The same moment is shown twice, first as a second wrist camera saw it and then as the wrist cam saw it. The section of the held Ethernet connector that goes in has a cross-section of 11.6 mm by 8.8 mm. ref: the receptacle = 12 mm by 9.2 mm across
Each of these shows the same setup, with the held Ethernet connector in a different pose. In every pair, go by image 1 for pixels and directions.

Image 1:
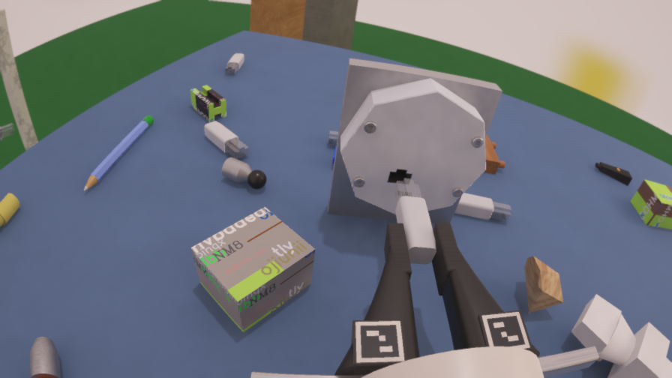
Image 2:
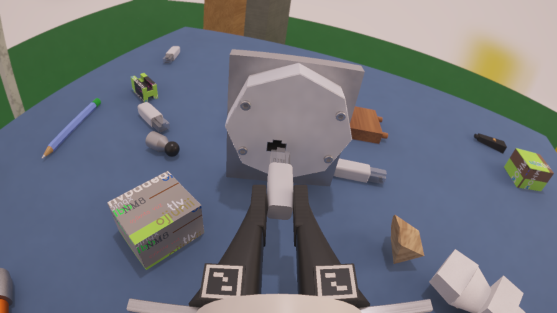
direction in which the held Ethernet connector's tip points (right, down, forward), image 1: [0.00, -0.64, 0.77]

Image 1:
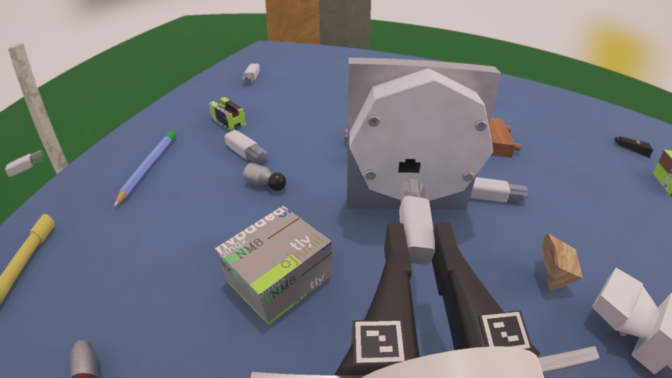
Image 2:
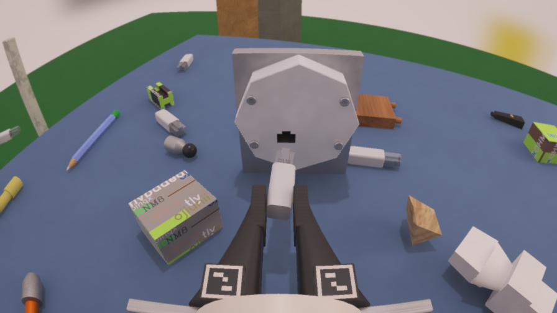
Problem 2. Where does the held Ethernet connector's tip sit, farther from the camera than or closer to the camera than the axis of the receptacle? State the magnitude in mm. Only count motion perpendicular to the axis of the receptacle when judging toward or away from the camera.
farther, 1.2 mm
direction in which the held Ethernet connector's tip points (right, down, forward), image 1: [0.08, -0.64, 0.77]

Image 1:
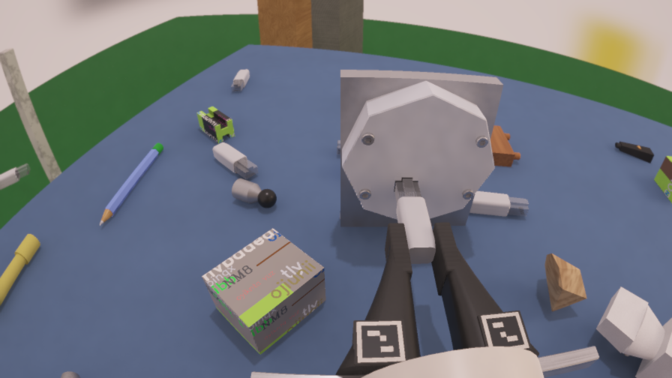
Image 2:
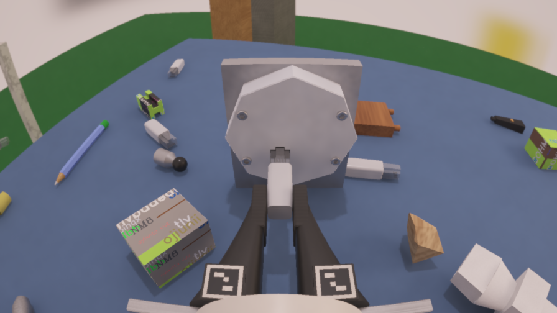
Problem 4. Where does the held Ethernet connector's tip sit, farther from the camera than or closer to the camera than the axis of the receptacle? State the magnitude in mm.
0.0 mm
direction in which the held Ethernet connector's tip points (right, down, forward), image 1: [0.00, -0.64, 0.77]

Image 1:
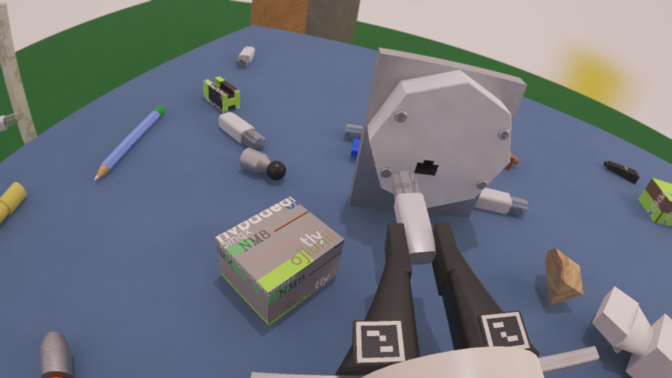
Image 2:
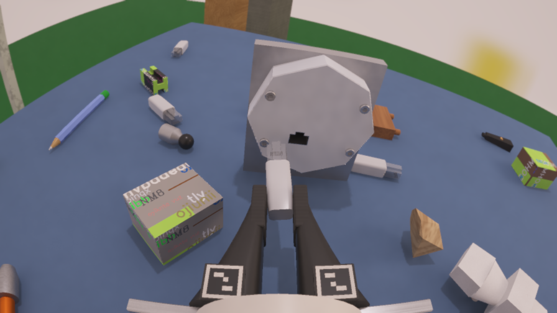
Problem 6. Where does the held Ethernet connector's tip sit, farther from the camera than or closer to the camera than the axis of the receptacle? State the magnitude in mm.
closer, 5.1 mm
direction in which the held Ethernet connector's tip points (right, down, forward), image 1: [-0.06, -0.76, 0.65]

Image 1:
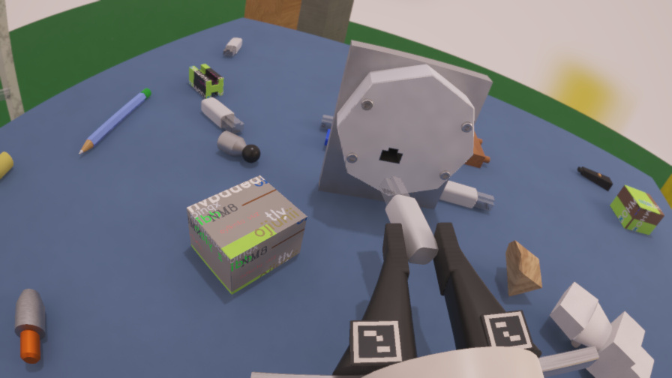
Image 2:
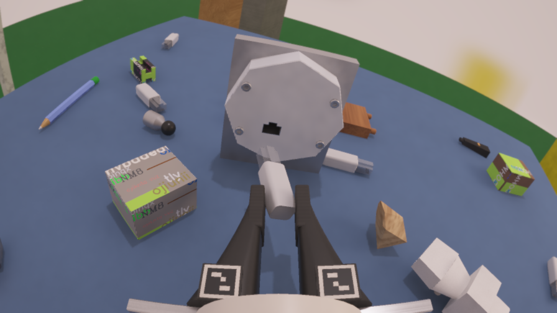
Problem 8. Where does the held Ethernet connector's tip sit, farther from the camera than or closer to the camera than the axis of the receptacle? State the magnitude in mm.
farther, 0.8 mm
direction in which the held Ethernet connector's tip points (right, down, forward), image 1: [-0.21, -0.67, 0.71]

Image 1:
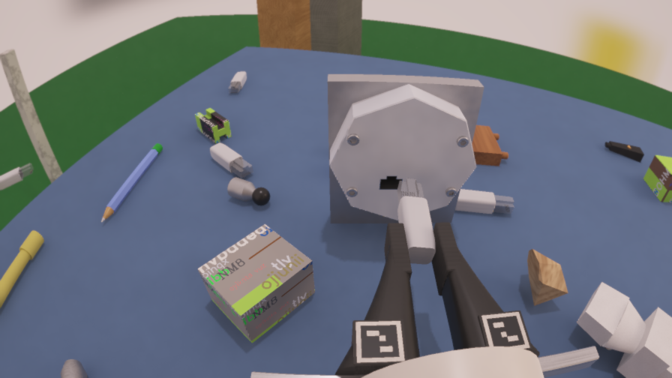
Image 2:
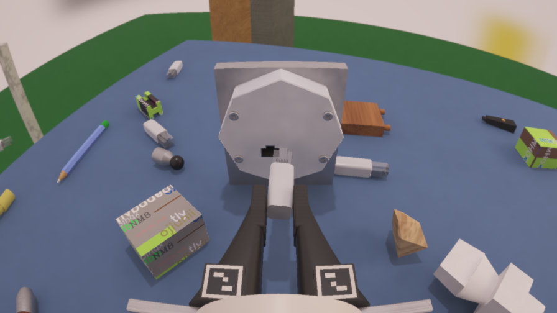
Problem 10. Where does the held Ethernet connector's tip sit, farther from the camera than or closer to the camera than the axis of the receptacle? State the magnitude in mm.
closer, 3.6 mm
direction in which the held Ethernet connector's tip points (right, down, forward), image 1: [0.04, -0.64, 0.77]
